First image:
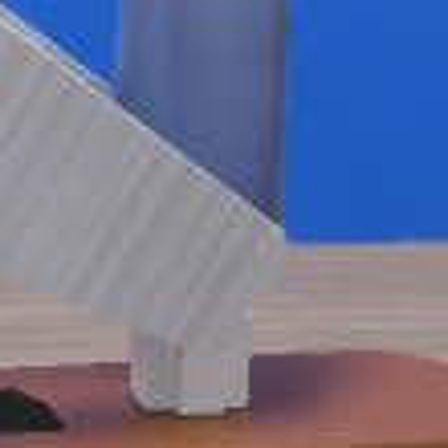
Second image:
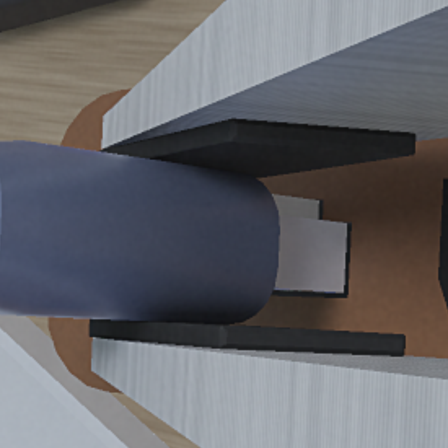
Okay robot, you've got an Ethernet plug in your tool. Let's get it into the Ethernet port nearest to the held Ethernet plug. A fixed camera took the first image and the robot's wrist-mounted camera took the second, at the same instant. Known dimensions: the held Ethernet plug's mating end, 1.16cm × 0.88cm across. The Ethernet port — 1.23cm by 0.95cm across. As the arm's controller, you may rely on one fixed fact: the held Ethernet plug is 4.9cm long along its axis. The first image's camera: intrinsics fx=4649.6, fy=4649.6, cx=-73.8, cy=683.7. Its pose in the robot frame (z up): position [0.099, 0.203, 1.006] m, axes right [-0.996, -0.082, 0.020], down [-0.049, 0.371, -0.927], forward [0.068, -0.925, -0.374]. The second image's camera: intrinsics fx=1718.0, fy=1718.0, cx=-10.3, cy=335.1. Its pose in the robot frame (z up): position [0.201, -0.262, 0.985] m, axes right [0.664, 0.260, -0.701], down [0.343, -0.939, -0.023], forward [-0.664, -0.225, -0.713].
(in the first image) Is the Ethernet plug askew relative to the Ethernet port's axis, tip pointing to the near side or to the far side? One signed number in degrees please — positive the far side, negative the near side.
0
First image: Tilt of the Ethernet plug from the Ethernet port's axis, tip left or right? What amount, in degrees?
0°
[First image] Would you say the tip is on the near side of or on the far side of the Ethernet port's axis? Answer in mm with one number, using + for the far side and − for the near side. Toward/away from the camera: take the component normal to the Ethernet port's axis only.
0
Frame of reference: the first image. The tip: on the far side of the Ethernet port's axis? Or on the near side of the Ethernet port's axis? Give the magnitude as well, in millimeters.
0 mm
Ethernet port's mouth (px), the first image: (188, 400)
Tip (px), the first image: (188, 400)
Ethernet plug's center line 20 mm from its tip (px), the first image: (195, 224)
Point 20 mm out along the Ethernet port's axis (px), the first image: (196, 225)
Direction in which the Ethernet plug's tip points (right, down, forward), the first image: [-0.02, 0.93, 0.37]
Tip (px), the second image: (295, 257)
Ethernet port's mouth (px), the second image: (296, 259)
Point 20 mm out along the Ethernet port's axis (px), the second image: (167, 247)
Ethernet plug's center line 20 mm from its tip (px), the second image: (167, 245)
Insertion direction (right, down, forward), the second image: [0.70, 0.02, 0.71]
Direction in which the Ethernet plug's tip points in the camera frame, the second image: [0.70, 0.02, 0.71]
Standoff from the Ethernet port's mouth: 0 mm
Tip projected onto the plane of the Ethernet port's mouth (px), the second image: (296, 257)
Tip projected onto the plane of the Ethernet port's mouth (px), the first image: (188, 401)
